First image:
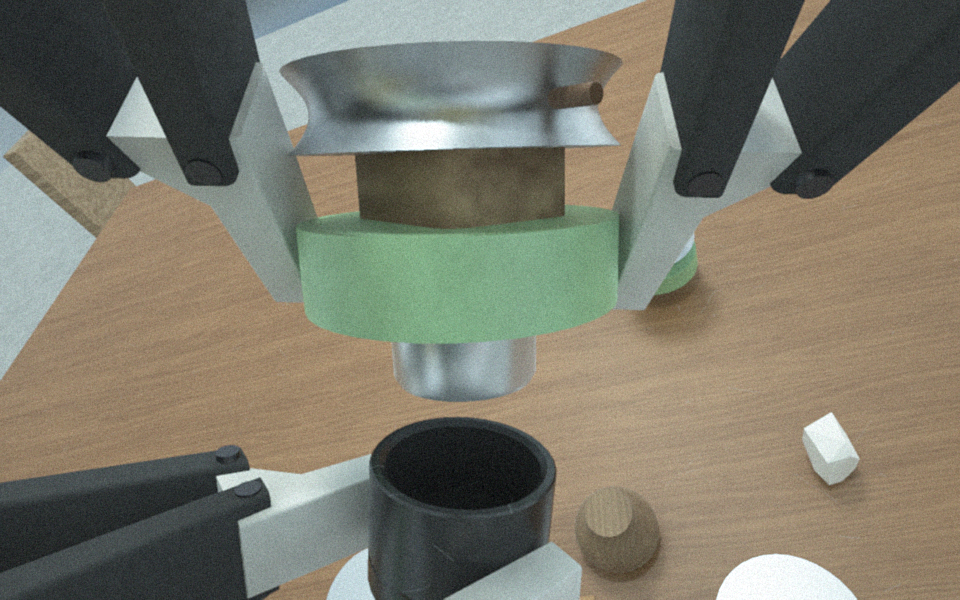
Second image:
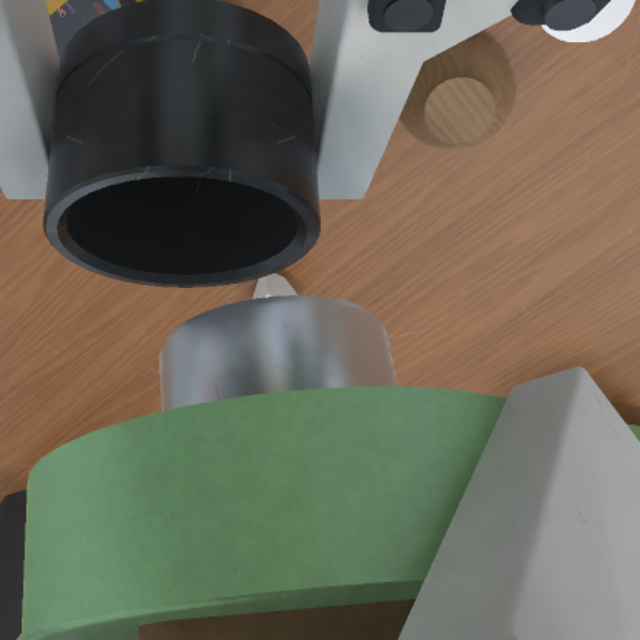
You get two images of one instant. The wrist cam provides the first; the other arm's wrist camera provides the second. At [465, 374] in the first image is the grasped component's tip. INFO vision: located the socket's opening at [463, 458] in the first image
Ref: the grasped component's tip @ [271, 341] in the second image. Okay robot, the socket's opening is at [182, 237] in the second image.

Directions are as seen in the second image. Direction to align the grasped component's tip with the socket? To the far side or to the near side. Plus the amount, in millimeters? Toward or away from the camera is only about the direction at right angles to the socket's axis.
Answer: 7.5 mm to the near side

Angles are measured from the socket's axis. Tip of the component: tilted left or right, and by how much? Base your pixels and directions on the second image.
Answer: Left by 4.3°

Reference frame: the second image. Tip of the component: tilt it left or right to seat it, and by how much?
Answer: Right by 4.3°

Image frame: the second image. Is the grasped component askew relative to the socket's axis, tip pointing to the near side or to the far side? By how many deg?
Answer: 3.6 deg to the far side
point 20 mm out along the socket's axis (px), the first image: [470, 354]
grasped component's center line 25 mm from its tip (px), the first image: [460, 249]
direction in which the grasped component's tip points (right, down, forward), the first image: [0.03, 0.97, 0.24]
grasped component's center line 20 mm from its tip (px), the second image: [291, 509]
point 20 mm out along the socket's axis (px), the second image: [179, 399]
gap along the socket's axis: 10.9 mm
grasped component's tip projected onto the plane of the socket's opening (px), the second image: [268, 261]
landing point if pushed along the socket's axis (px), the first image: [462, 424]
